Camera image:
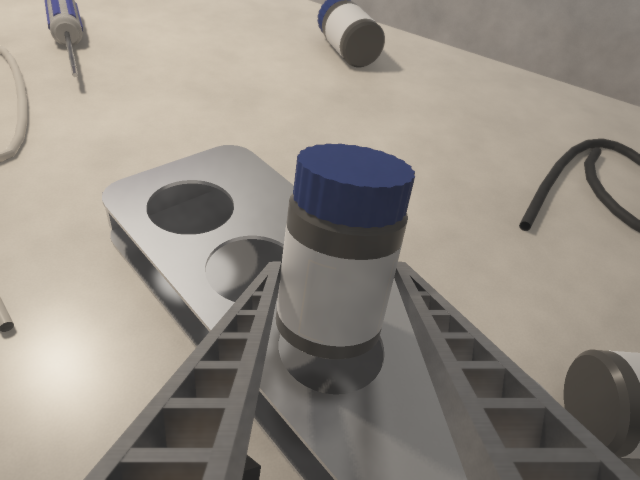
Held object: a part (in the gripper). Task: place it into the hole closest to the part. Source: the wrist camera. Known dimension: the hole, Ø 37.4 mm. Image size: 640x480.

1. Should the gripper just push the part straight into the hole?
Not yet. Swing the part's top 14° nearer to the camera, pivoting on its leading end. Shift the part 2.9 mm to the right and 3.1 mm nearer to the camera. Then push it straight in.
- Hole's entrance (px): (331, 345)
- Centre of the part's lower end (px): (327, 327)
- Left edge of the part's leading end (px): (282, 317)
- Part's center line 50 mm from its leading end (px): (350, 195)
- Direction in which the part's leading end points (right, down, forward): [-0.13, 0.87, 0.48]
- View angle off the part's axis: 52°
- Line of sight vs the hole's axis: 36°
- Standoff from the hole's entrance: 5.7 mm
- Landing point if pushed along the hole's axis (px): (325, 336)
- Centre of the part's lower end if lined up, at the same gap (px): (334, 336)
